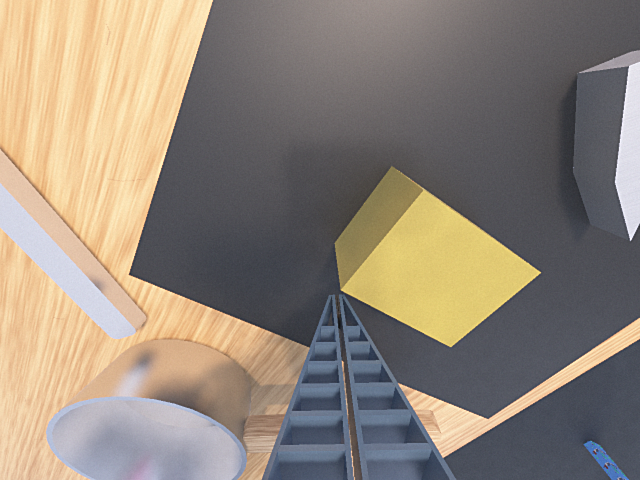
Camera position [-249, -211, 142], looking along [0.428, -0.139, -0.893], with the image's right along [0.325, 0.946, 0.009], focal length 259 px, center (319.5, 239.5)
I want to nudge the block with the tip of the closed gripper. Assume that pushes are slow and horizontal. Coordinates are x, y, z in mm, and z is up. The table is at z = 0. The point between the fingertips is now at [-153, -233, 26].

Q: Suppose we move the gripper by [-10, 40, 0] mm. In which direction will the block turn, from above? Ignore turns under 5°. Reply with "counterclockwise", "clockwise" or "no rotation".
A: no rotation

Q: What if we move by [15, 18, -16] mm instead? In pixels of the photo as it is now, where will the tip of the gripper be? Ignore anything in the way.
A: [368, 295]

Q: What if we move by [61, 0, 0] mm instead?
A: [363, 369]

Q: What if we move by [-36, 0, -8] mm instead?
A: [315, 243]

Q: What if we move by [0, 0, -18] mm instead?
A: [334, 283]

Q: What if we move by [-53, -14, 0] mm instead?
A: [277, 230]
